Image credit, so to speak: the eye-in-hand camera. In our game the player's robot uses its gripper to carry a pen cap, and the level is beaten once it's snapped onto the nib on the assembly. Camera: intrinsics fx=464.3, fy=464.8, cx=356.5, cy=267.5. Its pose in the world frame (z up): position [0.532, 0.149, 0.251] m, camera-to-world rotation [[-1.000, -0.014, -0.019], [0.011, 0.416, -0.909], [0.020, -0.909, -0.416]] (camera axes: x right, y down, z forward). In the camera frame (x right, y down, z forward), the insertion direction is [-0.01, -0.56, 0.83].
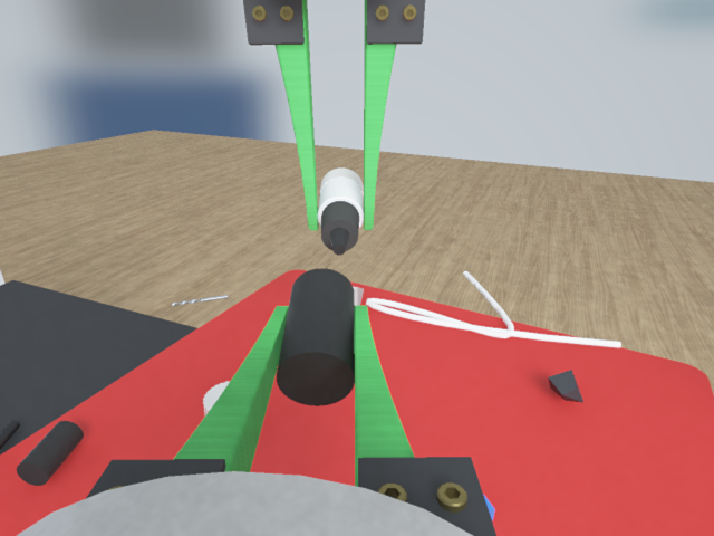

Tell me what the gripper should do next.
Move the pen cap 4.3 mm right and 0.5 mm toward the camera. Then guide it straight on.
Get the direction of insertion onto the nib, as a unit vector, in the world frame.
[0.00, -0.99, 0.17]
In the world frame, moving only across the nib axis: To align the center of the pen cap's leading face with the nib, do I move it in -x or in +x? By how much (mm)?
-x, 4.3 mm
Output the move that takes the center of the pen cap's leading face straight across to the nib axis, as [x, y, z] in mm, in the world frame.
[-4.3, 0.0, 0.3]
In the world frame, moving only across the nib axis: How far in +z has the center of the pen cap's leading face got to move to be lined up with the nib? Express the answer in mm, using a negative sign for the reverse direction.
+0.3
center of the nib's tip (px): [339, 249]
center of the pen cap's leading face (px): [323, 293]
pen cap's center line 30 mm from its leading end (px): [316, 366]
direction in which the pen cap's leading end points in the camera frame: [-0.01, -0.56, 0.83]
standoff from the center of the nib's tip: 24.6 mm
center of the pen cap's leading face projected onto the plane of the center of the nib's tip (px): [326, 250]
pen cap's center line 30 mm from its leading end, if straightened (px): [316, 366]
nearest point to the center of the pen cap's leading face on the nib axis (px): [337, 293]
